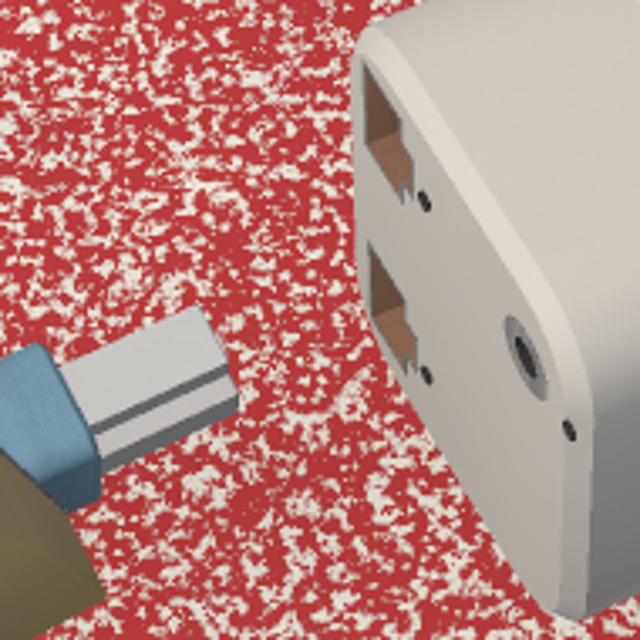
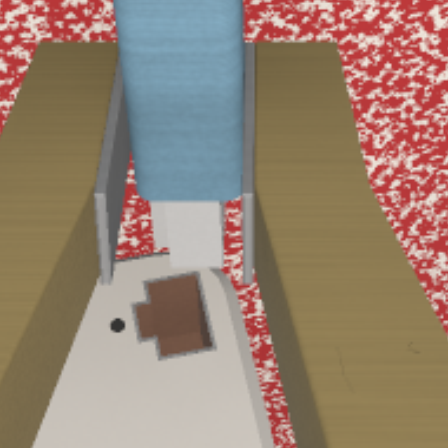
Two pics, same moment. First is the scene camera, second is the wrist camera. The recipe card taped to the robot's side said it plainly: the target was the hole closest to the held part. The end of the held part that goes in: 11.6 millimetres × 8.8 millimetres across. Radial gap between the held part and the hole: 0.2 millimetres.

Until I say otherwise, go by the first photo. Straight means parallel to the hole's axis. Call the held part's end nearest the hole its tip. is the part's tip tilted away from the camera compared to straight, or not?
no
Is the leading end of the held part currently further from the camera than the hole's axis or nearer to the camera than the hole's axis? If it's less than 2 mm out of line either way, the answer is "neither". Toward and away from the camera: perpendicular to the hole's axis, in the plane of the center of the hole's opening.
further
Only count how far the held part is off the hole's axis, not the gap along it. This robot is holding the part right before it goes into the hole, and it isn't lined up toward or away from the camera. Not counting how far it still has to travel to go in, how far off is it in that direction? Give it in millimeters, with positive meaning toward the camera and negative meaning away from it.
-2.6 mm
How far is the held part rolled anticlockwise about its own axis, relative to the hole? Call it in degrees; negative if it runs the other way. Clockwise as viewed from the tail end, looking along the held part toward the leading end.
-12
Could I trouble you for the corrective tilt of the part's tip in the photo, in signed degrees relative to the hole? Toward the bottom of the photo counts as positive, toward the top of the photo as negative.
+2°
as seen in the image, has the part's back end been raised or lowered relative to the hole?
it's been lowered.
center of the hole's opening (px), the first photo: x=388, y=309
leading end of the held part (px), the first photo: x=214, y=354
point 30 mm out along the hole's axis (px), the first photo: x=105, y=430
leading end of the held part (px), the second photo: x=198, y=232
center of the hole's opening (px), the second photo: x=179, y=314
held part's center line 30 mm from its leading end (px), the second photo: x=186, y=66
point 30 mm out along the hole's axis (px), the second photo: x=167, y=179
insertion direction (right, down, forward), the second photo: [0.00, 0.66, 0.75]
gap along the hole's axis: 16.9 mm
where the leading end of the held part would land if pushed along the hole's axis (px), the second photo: x=203, y=304
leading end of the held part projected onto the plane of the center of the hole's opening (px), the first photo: x=371, y=287
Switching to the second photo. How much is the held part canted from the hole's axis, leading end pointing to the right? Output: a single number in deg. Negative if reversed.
0
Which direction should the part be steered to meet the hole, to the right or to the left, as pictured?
It should be steered to the left.
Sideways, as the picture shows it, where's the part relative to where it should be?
Too far right
